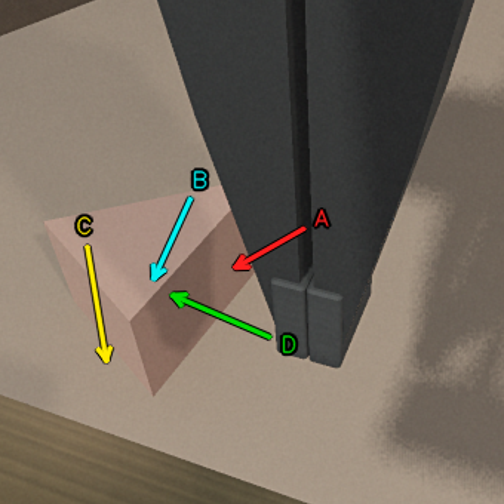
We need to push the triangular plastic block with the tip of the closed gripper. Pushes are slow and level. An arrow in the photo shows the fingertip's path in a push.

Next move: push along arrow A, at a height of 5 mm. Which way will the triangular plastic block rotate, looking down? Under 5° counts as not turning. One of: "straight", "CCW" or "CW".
straight

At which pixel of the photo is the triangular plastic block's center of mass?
(157, 277)

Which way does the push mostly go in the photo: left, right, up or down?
left
